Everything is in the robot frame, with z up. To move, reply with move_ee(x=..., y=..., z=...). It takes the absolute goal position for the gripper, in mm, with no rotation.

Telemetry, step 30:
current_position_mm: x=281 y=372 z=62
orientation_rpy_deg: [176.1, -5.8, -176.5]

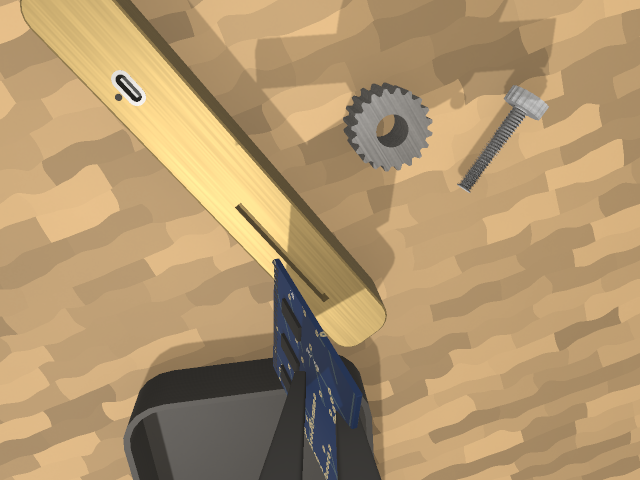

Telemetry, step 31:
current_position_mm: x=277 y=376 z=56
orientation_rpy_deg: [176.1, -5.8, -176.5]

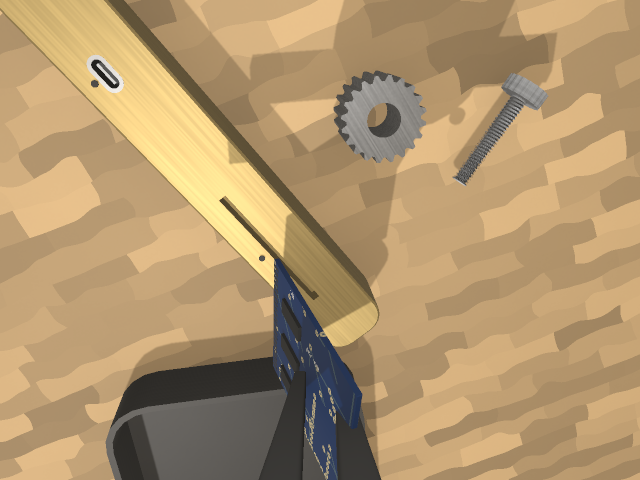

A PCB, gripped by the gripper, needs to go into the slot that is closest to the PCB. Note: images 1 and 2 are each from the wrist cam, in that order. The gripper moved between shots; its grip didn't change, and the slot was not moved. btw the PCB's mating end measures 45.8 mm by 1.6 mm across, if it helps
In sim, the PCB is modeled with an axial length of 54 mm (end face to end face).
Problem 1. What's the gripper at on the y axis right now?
376 mm
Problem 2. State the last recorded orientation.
[176.1, -5.8, -176.5]
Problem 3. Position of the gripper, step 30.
x=281 y=372 z=62
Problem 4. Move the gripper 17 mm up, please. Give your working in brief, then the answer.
Now at x=277 y=376 z=56
Move by x=0 y=0 z=17
x: 277 + 0 = 277
y: 376 + 0 = 376
z: 56 + 17 = 73
Answer: move_ee(x=277, y=376, z=73)
